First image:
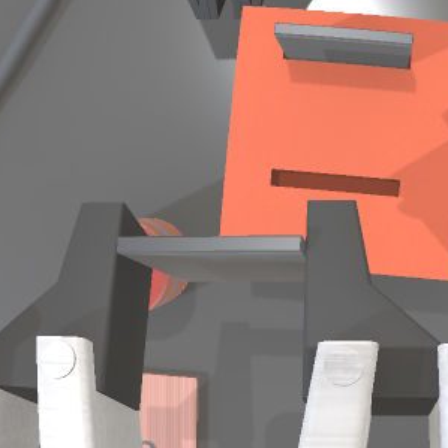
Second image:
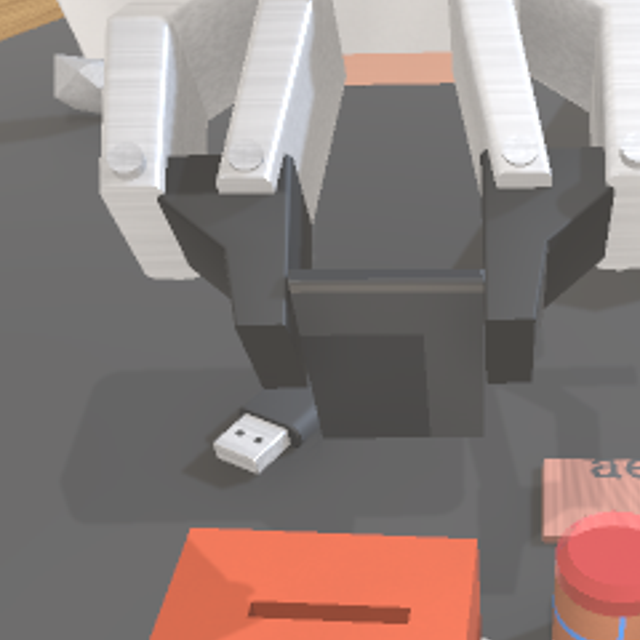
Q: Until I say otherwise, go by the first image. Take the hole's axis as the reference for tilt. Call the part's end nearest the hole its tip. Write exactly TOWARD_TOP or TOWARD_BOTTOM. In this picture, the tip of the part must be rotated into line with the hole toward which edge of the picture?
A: TOWARD_TOP
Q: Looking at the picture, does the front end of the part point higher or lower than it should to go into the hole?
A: lower
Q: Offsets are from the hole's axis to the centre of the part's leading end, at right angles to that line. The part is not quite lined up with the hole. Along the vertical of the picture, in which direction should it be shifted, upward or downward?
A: Upward
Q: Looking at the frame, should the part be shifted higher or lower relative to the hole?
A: Higher
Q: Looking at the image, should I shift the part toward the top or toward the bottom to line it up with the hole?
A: Shift it toward the top of the image.
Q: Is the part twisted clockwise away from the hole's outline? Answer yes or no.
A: No
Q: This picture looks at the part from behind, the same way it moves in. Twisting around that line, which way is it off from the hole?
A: Counterclockwise.
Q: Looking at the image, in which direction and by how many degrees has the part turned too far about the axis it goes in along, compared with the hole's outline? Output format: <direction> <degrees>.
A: counterclockwise 5
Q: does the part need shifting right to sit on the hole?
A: yes
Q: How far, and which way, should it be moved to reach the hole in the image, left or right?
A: 13 mm right
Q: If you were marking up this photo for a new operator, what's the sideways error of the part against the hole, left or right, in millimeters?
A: Left, 13 mm
